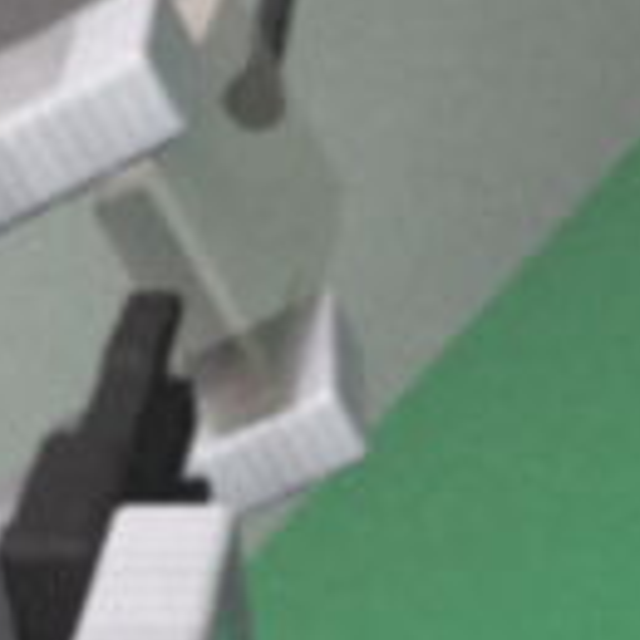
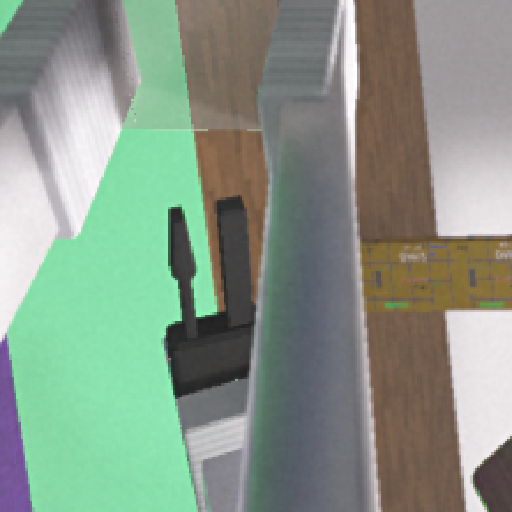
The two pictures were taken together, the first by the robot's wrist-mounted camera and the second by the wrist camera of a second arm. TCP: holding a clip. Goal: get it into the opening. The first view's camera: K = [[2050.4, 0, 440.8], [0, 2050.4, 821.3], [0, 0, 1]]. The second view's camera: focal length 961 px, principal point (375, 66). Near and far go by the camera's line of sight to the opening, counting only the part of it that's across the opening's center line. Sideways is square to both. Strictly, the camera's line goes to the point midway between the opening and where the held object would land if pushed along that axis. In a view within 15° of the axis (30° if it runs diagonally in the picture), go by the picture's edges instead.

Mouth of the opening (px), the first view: (183, 307)
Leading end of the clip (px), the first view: (171, 397)
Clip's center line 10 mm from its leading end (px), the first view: (152, 460)
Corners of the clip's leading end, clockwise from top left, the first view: (127, 290), (181, 289), (212, 497), (163, 498)
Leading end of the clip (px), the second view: (230, 203)
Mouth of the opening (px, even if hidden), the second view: (213, 114)
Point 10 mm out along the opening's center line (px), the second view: (220, 165)
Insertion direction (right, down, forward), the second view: [-0.03, -0.86, -0.51]
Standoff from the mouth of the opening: 19.8 mm
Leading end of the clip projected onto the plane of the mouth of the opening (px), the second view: (217, 106)
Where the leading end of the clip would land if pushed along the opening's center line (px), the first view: (205, 296)
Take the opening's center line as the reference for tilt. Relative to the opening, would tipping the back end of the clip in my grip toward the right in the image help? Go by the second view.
Yes
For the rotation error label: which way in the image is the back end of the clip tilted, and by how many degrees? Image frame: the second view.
Left, 2°
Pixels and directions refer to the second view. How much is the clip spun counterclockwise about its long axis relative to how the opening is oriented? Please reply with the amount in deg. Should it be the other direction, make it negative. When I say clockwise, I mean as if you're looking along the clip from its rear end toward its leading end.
-23
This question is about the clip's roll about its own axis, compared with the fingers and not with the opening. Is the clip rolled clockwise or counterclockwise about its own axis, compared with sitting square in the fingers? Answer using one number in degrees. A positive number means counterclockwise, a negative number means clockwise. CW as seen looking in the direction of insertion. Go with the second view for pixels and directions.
0
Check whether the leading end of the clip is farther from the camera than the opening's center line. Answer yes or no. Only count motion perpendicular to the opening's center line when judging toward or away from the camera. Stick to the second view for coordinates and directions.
Yes
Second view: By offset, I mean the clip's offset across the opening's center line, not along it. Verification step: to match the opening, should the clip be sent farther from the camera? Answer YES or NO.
NO
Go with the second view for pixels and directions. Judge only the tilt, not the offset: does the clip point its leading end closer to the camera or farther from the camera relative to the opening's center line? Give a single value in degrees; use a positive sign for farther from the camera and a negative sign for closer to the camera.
1
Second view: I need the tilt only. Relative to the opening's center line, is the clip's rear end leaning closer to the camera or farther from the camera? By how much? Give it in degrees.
1 degree closer
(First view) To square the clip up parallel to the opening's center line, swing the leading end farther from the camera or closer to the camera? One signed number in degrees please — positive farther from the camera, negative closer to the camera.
2
